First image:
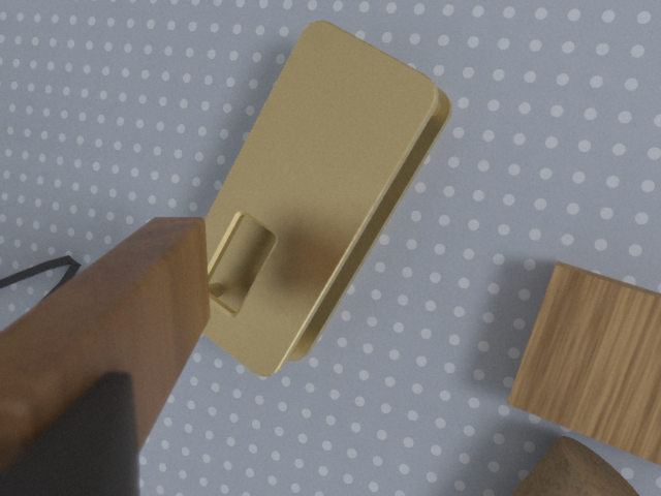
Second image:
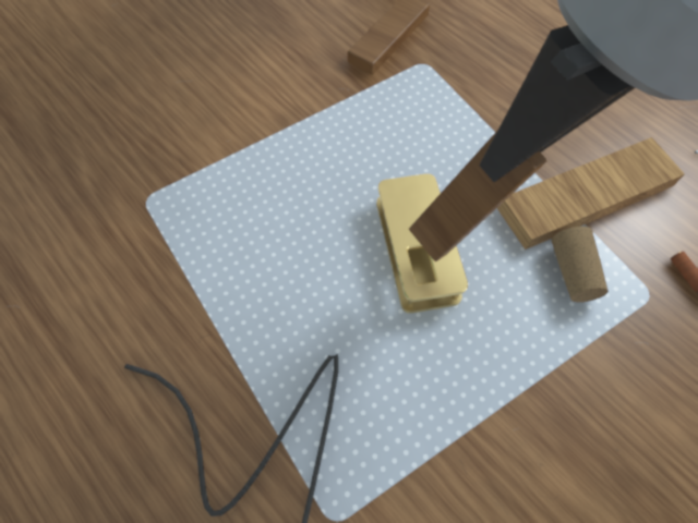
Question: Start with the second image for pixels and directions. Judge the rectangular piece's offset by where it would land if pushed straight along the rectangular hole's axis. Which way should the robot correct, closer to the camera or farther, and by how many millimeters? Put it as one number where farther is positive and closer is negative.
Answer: -0.8 mm
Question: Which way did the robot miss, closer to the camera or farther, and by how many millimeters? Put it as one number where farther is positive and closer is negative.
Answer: +0.8 mm
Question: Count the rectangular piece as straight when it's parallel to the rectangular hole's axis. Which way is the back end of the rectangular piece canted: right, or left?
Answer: It's canted right.
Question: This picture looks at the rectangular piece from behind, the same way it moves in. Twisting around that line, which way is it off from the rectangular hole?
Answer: Counterclockwise.
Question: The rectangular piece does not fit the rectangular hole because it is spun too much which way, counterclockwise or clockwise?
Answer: counterclockwise
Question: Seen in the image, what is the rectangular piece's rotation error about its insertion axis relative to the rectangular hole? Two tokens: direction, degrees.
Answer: anticlockwise 29.6
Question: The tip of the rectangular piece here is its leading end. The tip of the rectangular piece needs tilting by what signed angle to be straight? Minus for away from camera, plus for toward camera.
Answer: -12.0°
